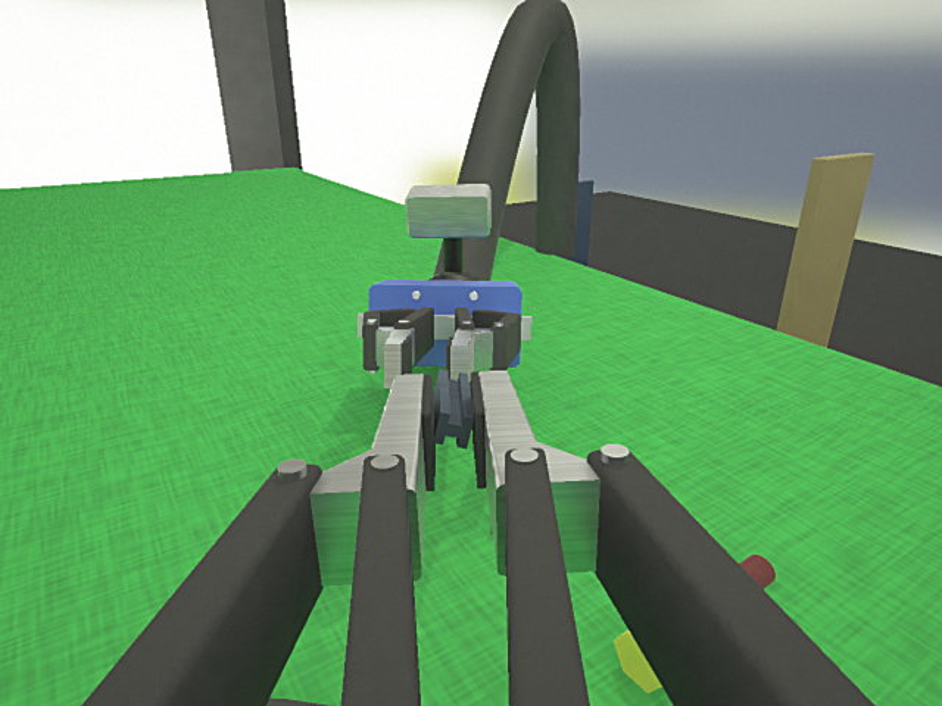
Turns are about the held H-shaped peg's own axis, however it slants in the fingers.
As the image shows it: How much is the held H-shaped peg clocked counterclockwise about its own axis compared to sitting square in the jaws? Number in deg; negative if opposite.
-14
